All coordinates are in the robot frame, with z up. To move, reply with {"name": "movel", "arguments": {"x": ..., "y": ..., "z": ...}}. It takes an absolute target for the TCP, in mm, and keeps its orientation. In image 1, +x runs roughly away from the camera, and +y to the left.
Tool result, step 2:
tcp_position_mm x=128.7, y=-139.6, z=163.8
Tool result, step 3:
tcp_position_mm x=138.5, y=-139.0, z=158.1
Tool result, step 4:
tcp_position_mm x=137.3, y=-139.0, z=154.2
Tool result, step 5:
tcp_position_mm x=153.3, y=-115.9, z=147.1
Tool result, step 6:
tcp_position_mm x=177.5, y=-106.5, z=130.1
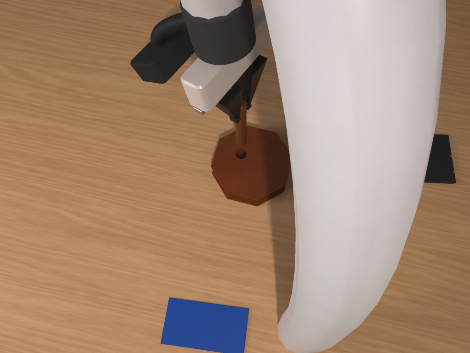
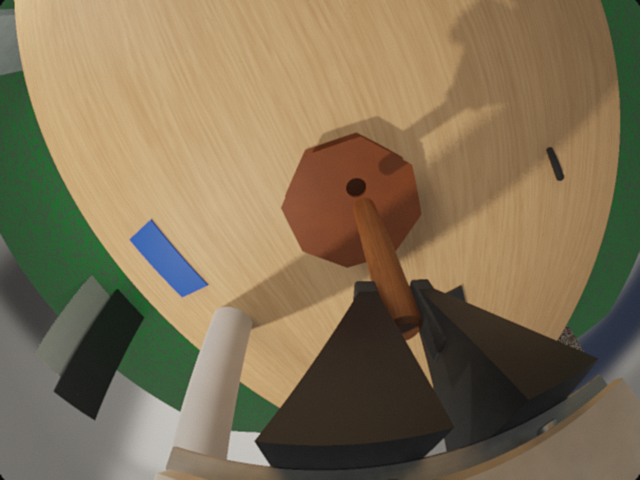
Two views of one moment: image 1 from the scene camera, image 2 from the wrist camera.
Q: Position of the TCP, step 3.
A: x=138.5, y=-139.0, z=158.1
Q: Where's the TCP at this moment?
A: x=177.5, y=-106.5, z=130.1
